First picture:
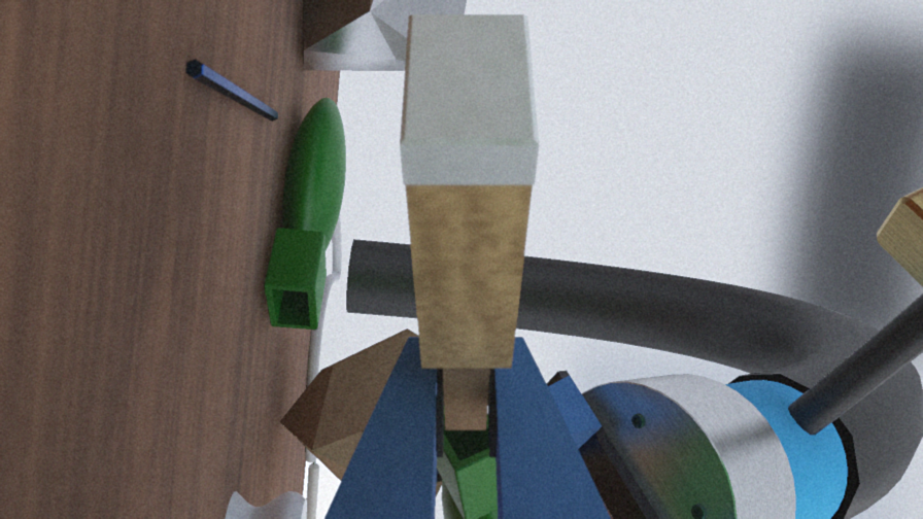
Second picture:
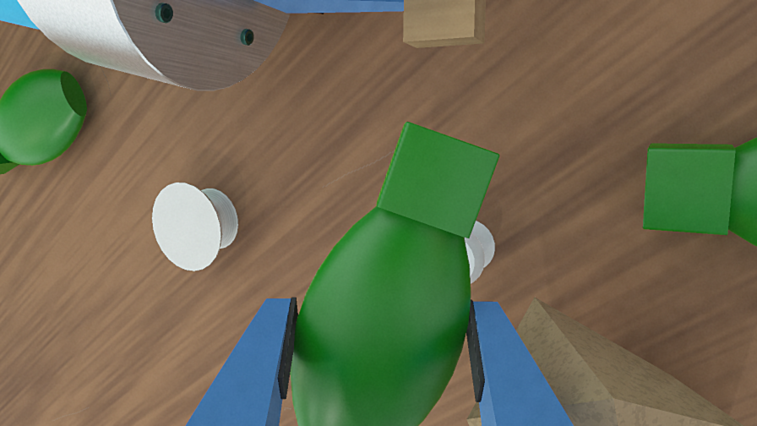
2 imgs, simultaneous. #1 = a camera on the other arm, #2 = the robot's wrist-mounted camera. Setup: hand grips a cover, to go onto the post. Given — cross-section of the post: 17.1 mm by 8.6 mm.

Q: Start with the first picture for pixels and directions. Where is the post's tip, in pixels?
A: (465, 393)
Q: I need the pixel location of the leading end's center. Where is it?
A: (463, 426)
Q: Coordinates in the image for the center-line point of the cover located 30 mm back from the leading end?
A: (477, 500)
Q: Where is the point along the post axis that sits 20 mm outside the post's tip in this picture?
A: (465, 430)
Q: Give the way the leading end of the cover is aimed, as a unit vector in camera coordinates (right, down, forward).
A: [-0.13, -0.80, -0.59]
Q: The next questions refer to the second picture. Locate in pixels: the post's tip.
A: (443, 42)
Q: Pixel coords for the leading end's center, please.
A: (450, 138)
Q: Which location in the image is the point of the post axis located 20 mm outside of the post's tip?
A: (441, 128)
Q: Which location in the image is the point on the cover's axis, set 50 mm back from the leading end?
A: (380, 331)
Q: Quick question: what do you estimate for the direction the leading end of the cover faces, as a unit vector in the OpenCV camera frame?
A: [0.33, -0.94, -0.10]
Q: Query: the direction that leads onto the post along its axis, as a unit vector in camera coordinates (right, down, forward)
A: [0.01, -1.00, -0.10]
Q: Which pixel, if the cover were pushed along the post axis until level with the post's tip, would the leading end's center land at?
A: (452, 42)
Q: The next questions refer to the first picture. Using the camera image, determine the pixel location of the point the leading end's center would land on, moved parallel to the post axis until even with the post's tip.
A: (463, 384)
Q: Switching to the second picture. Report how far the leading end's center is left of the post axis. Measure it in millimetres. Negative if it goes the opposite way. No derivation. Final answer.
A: -2
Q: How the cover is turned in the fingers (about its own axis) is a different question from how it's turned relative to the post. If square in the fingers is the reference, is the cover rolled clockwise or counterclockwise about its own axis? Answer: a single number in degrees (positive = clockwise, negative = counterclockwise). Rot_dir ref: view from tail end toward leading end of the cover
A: 0
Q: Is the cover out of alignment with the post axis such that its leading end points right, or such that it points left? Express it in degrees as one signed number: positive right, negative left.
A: 18
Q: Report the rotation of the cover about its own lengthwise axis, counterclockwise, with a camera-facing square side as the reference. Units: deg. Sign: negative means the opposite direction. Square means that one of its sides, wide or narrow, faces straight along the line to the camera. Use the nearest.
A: -6
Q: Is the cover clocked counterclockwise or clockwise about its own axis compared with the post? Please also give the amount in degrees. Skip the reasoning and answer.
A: clockwise, 25 degrees
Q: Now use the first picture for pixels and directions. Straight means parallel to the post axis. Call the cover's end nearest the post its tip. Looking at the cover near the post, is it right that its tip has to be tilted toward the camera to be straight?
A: Yes
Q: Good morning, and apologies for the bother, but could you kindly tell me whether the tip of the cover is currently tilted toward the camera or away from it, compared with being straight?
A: Away
